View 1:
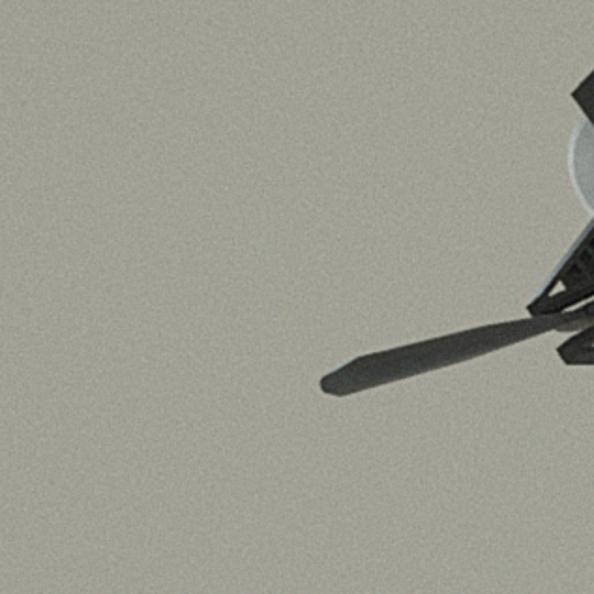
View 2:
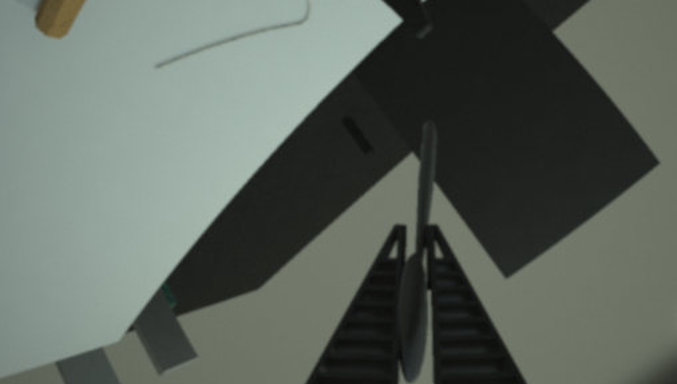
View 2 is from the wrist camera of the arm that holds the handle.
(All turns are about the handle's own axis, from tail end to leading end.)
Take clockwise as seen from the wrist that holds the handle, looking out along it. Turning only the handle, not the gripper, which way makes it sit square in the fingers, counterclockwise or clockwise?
clockwise

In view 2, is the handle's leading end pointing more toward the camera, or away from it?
away

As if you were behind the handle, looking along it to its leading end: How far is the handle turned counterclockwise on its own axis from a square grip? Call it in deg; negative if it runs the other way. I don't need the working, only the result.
12
